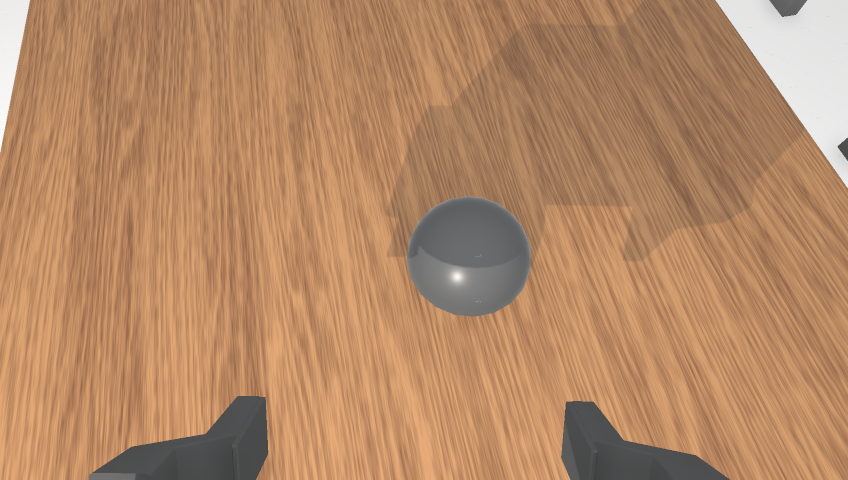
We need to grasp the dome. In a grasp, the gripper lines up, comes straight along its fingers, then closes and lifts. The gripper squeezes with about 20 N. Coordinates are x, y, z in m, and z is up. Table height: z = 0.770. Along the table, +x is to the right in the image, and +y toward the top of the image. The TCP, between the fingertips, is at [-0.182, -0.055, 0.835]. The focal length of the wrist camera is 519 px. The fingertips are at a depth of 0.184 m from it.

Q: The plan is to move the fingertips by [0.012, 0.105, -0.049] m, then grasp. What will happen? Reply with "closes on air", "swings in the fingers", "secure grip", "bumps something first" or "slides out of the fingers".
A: secure grip

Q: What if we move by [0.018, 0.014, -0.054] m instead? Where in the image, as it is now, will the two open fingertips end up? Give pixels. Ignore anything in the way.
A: [341, 410] and [568, 414]
